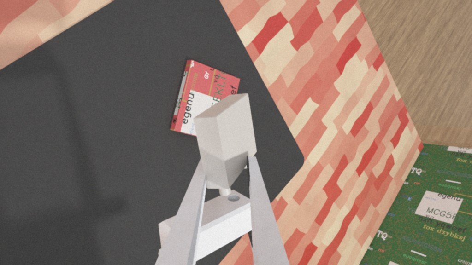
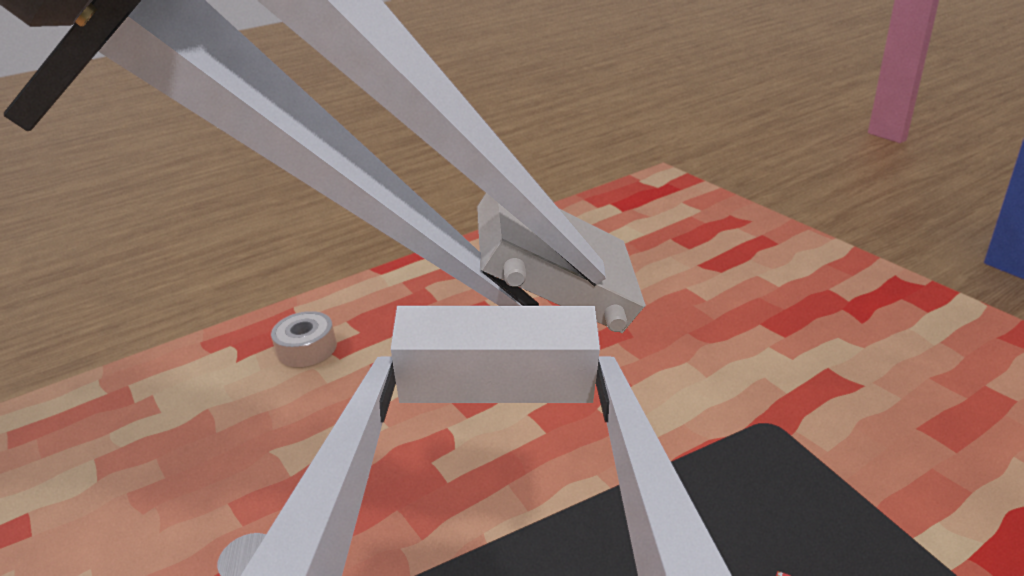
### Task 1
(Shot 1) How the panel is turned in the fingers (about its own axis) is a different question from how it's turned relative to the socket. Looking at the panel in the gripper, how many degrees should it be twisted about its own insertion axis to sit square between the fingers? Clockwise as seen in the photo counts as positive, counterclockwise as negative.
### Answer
-19°

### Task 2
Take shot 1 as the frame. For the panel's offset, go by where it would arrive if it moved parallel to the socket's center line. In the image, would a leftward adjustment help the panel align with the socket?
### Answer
Yes

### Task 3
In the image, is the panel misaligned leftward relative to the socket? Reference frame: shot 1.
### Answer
No

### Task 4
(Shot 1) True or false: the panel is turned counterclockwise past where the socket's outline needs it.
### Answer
True

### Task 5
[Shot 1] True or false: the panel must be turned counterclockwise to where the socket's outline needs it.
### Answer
False

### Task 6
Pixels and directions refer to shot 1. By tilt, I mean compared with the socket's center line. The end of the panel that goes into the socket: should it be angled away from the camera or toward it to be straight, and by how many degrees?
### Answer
Away from the camera, 4°

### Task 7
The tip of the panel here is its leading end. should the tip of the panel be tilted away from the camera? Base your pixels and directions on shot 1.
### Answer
yes

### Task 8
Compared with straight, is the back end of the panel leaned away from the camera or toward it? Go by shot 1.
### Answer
Away from the camera

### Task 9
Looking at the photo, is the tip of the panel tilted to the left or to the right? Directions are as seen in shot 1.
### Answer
To the right.

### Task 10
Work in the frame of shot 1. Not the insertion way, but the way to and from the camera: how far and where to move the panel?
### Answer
10.8 mm closer to the camera
